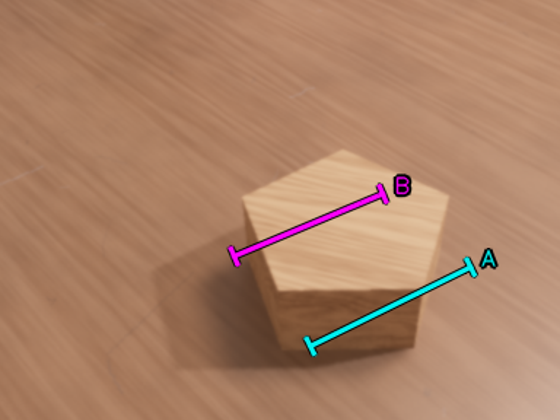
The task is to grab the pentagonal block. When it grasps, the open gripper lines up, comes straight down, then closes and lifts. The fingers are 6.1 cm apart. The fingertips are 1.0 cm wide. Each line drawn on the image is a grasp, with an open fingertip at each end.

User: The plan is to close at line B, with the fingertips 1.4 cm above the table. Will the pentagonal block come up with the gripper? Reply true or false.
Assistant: true
